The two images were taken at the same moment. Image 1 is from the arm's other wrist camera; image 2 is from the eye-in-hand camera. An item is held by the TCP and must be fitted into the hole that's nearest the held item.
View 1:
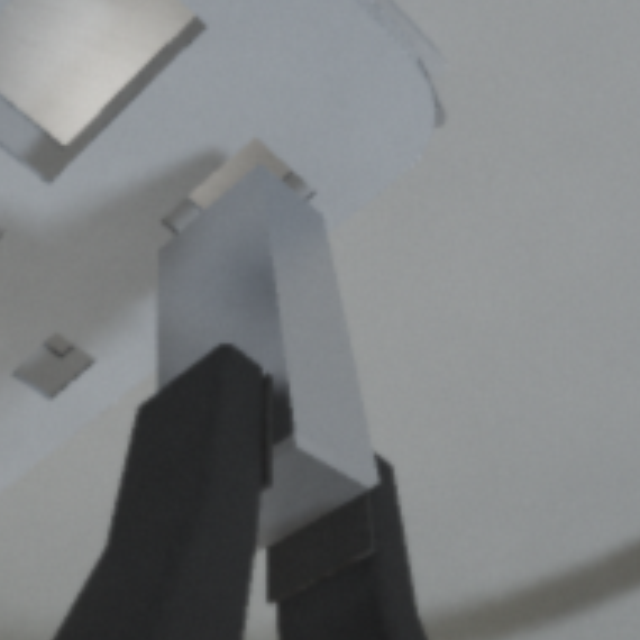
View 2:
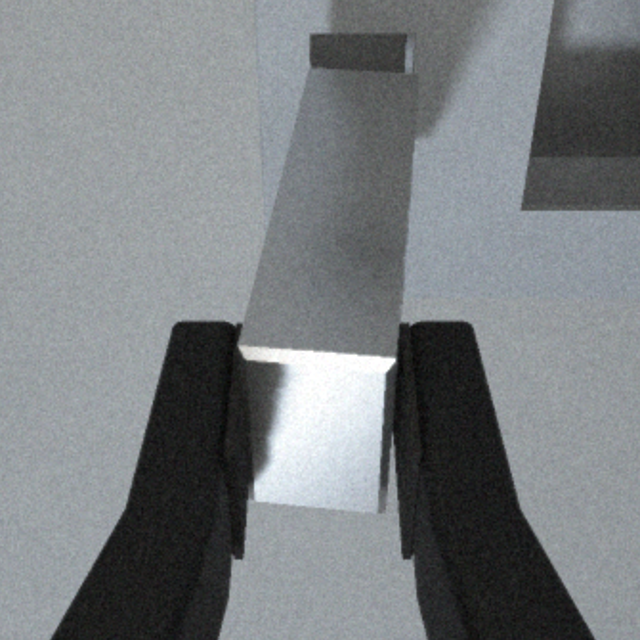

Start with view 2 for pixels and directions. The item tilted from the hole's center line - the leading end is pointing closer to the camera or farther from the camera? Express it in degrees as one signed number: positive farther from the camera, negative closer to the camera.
1

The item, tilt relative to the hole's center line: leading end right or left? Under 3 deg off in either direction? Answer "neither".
Right

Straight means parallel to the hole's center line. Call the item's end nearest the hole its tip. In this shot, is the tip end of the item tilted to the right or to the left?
It's tilted to the right.

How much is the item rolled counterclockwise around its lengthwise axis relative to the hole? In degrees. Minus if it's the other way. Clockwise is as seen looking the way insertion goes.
0

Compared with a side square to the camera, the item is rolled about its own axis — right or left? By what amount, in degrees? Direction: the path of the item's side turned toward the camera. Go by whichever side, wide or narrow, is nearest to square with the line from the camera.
Left, 6 deg

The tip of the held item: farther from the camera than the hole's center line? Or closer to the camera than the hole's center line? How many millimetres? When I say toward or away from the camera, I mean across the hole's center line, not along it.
Farther, 1 mm

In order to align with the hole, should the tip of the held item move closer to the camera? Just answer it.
Yes
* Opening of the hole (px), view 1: (237, 207)
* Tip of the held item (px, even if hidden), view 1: (239, 229)
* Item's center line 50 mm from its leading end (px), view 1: (255, 399)
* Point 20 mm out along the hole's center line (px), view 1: (235, 255)
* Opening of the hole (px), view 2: (360, 104)
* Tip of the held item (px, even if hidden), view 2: (362, 139)
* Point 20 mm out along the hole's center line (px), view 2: (364, 162)
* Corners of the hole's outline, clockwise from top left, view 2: (309, 33), (416, 33), (407, 169), (310, 169)
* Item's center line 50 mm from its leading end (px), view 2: (334, 319)
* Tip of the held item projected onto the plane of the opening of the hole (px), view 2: (360, 109)
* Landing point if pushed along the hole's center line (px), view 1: (240, 204)
